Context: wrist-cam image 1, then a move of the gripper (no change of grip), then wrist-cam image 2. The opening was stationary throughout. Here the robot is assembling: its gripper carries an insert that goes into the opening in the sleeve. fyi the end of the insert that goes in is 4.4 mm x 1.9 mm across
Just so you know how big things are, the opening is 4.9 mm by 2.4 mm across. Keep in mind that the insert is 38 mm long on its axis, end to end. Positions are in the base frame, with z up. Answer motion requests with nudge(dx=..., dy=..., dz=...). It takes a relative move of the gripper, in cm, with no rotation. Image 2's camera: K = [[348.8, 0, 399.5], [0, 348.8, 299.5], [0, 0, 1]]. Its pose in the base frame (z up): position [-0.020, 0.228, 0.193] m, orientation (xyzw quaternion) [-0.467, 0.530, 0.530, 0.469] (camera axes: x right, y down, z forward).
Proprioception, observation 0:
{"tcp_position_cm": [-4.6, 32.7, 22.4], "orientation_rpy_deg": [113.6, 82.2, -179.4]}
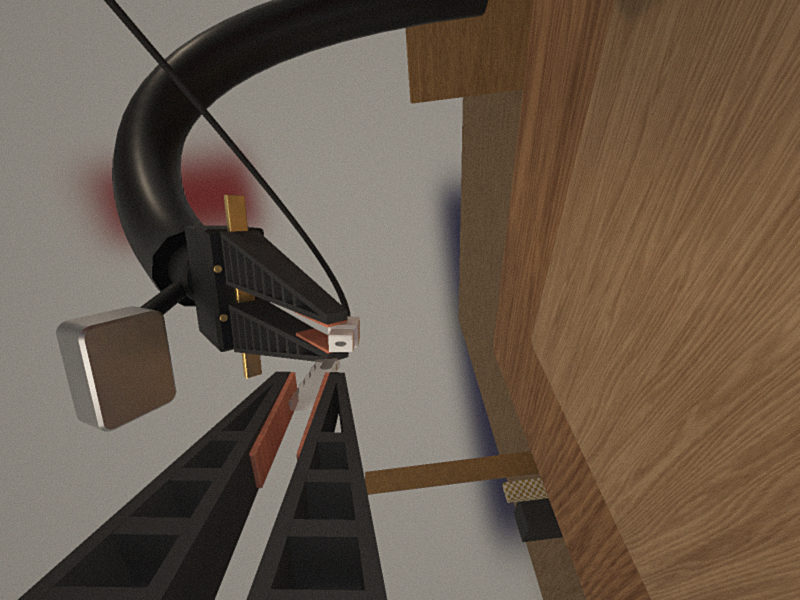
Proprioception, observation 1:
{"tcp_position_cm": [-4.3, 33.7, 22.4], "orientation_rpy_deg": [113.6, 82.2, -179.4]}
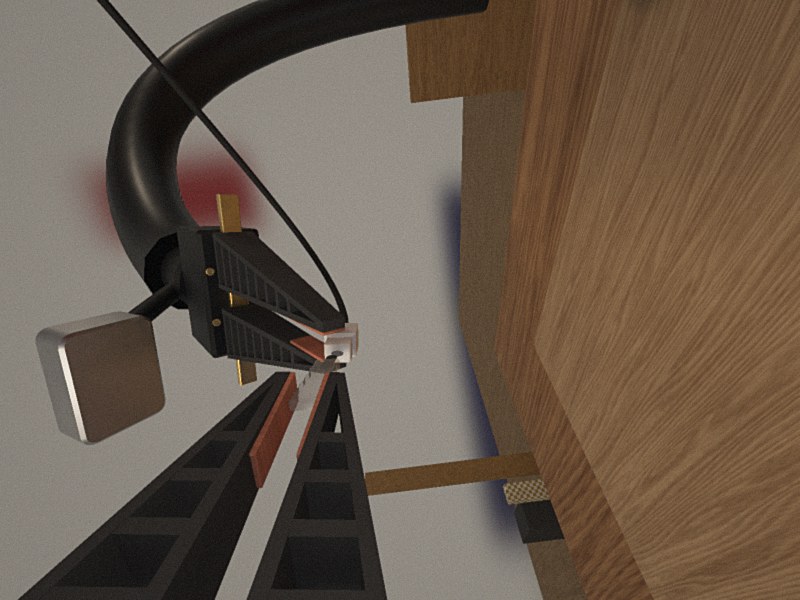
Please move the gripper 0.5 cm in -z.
nudge(dx=0.0, dy=0.0, dz=-0.5)
